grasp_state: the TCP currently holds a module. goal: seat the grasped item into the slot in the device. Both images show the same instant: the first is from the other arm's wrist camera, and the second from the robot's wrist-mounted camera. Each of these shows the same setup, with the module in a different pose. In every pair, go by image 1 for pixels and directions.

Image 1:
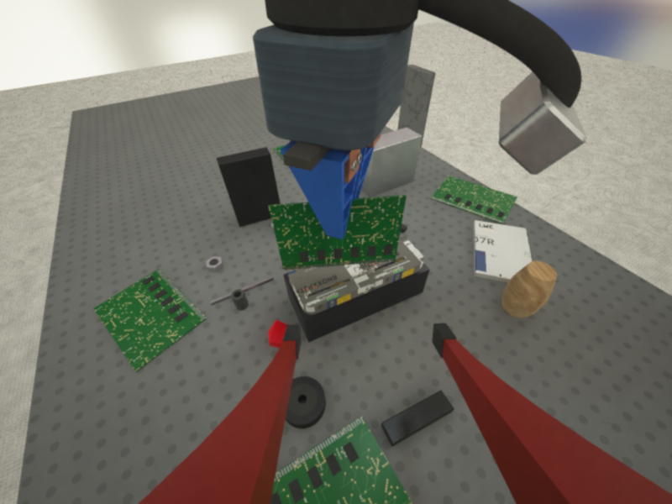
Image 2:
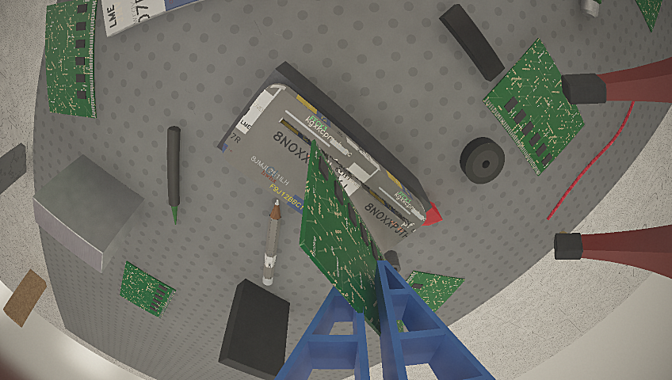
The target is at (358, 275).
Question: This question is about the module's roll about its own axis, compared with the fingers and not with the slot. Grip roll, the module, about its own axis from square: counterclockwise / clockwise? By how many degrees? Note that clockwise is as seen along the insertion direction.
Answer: Counterclockwise, 27 degrees

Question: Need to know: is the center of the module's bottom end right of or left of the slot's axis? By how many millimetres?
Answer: Left, 16 mm

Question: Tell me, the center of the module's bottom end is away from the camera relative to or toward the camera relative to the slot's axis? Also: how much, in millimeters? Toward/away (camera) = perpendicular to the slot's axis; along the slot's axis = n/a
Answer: Away, 4 mm

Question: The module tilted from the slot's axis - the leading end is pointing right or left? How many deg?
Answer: 0 degrees

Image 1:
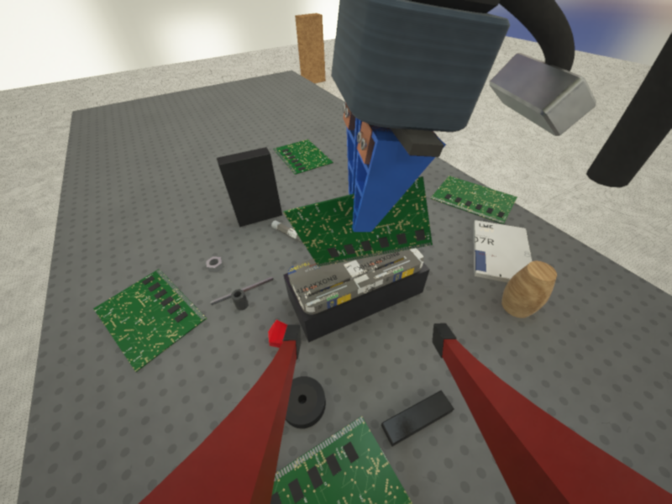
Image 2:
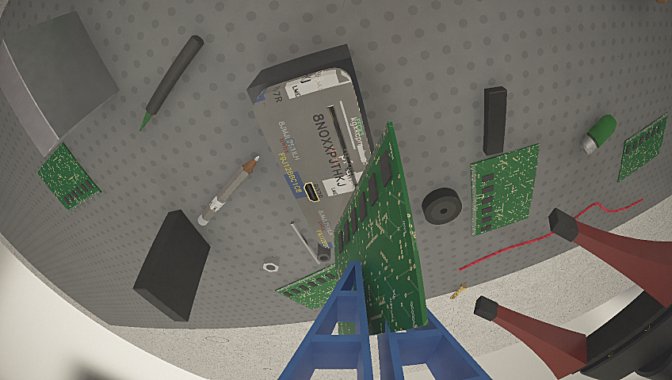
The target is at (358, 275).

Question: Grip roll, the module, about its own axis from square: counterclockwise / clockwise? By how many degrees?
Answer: Clockwise, 12 degrees

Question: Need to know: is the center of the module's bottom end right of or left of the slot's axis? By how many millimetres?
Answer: Right, 11 mm

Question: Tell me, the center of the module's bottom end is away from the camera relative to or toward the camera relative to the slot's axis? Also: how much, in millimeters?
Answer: Away, 5 mm

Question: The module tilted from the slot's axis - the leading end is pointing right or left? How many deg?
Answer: Right, 17 degrees

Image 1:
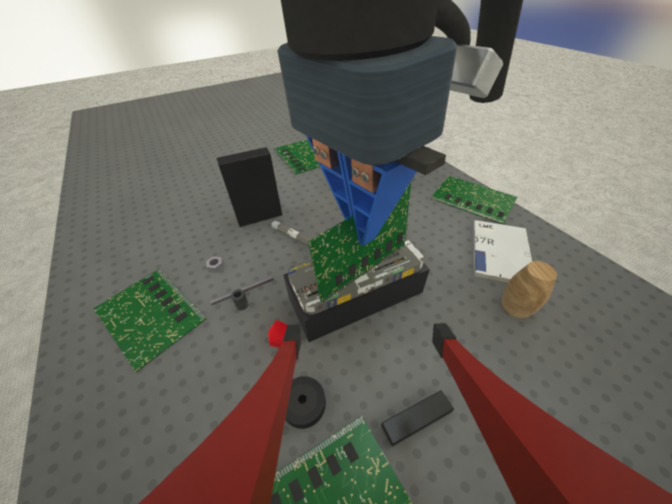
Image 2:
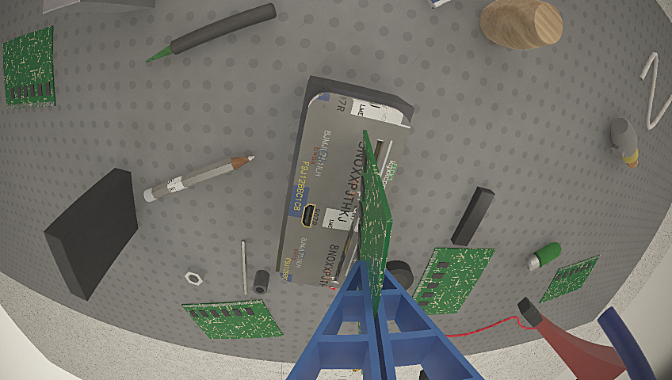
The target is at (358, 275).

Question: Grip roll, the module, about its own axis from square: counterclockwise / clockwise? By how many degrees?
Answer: 0 degrees

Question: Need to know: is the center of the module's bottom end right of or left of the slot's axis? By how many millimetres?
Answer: Right, 6 mm

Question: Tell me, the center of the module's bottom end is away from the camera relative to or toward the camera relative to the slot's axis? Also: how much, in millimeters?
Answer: Away, 3 mm

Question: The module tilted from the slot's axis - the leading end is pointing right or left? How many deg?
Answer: Right, 4 degrees

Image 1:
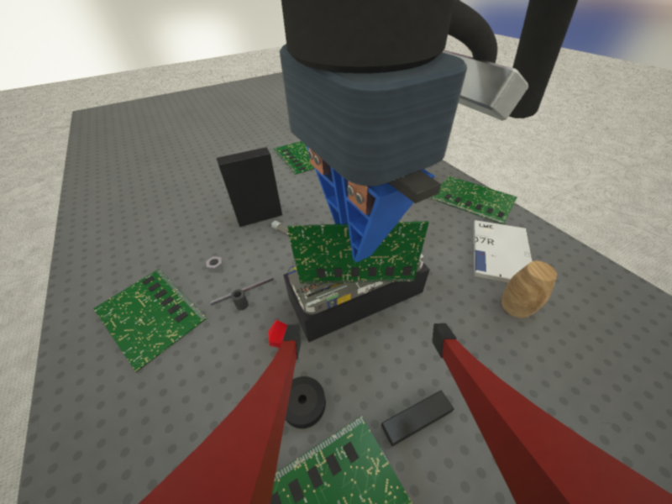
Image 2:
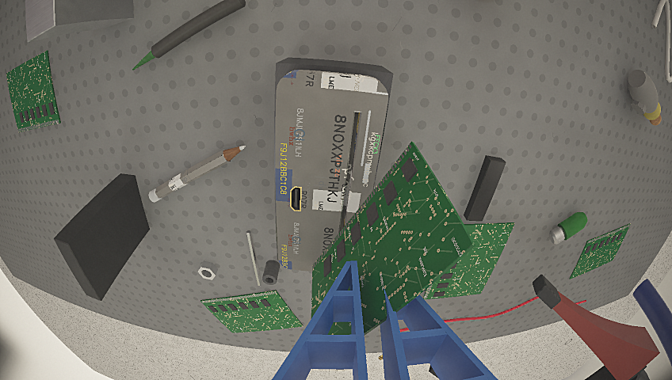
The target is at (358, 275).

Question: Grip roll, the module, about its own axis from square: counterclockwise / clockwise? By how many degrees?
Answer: Clockwise, 31 degrees

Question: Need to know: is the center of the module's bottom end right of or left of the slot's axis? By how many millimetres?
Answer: Left, 1 mm

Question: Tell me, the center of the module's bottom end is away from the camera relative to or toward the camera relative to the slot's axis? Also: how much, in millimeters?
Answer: Toward, 8 mm

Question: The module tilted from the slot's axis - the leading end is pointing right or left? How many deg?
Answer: Right, 1 degree

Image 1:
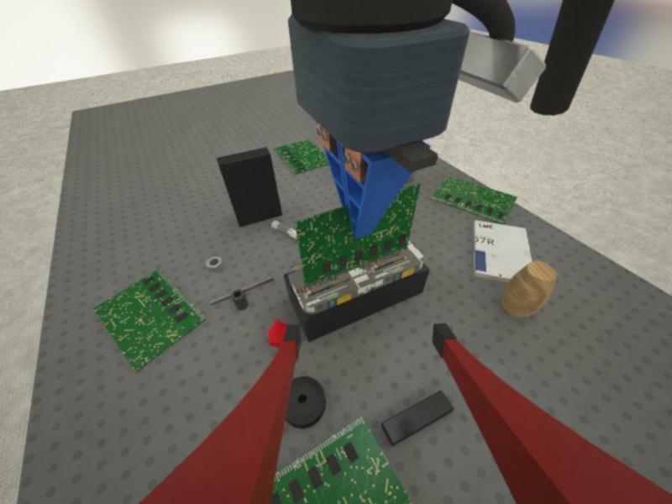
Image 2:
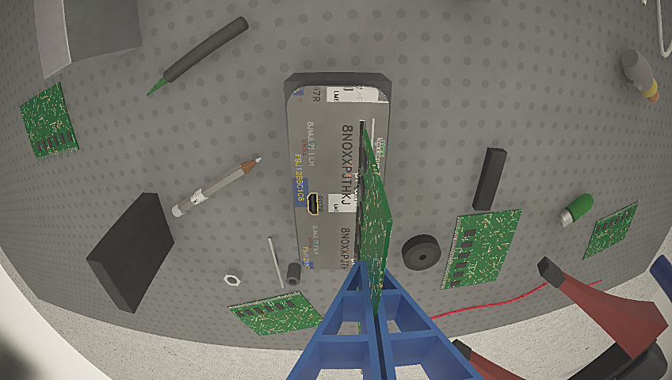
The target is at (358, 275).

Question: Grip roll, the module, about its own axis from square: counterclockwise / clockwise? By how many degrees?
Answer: 0 degrees

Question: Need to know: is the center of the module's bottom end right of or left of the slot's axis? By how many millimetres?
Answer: 0 mm

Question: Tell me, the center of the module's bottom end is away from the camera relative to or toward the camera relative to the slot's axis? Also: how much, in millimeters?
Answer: 0 mm

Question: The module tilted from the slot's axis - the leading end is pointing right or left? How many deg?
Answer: 0 degrees

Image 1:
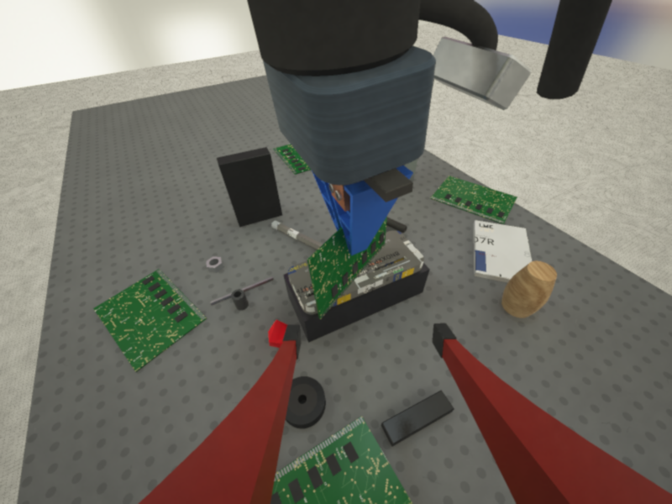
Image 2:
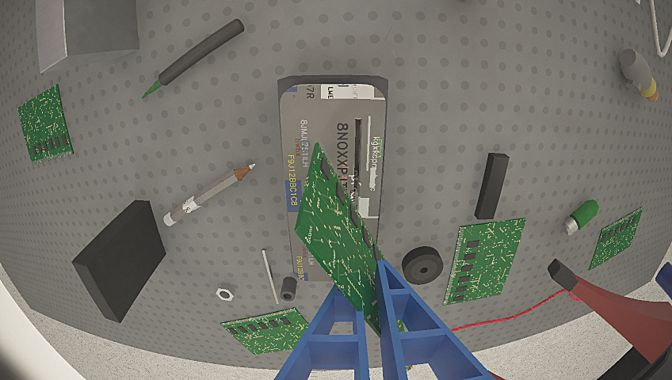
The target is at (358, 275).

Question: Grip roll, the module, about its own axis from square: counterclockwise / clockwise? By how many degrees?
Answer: Counterclockwise, 28 degrees

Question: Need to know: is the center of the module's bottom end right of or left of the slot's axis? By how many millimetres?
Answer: Left, 3 mm

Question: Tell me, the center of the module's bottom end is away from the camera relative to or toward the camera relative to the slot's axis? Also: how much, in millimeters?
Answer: Toward, 5 mm

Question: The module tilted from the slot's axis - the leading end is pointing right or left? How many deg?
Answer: Right, 2 degrees
